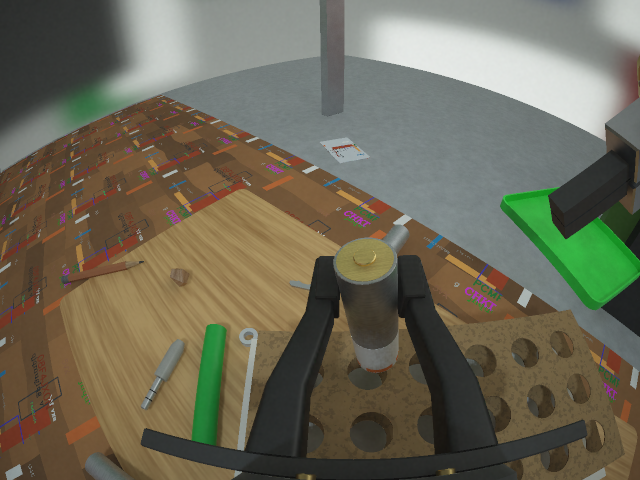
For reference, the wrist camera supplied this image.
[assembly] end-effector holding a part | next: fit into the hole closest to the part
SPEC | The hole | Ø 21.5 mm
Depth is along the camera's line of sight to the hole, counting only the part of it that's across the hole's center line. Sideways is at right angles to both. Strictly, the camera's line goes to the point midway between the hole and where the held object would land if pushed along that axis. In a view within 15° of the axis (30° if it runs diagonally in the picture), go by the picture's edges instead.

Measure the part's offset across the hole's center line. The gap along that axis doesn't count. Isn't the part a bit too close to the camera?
No
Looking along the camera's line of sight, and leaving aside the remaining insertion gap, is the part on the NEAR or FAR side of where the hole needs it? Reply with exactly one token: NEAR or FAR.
FAR
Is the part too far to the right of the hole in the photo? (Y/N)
Y
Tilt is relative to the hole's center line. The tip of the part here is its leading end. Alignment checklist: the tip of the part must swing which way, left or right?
left
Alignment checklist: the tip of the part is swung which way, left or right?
right
